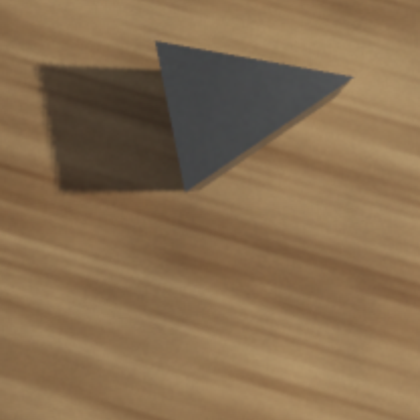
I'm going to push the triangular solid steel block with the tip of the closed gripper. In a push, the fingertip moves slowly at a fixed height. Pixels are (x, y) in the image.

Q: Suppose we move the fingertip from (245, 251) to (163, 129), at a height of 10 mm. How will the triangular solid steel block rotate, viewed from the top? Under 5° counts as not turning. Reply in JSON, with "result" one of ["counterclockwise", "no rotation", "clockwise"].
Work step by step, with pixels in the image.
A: In the image, it goes mostly up.
The center of mass is at (234, 112). Projected to the push's height, it's at (235, 116).
The push's line passes left of the center of mass.
Pushing up, left of the center of mass, turns it clockwise.
Answer: {"result": "clockwise"}
